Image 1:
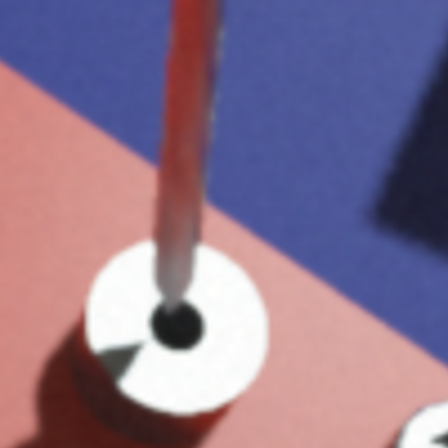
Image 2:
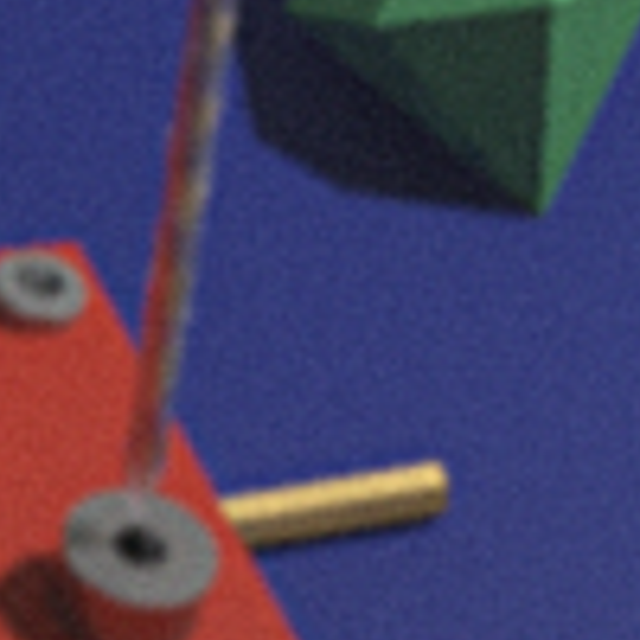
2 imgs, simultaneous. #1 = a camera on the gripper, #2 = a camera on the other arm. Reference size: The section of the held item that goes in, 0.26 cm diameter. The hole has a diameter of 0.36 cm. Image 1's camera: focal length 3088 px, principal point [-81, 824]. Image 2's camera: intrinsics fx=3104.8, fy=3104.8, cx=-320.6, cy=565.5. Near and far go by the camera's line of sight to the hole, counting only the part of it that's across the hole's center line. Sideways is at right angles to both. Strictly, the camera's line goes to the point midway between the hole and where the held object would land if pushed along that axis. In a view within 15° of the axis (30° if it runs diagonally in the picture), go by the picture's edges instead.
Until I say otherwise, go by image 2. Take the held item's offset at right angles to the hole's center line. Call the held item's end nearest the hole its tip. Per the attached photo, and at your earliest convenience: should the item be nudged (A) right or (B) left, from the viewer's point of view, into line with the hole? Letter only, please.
A

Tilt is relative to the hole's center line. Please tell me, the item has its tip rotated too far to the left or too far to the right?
Too far to the right.

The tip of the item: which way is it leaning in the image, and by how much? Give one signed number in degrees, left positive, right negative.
-8°

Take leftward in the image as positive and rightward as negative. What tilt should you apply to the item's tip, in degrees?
8°

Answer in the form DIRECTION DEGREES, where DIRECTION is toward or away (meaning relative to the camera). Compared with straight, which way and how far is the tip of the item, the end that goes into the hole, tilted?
toward 8

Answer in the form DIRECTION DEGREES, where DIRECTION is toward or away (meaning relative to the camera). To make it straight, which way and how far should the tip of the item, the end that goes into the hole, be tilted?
away 8
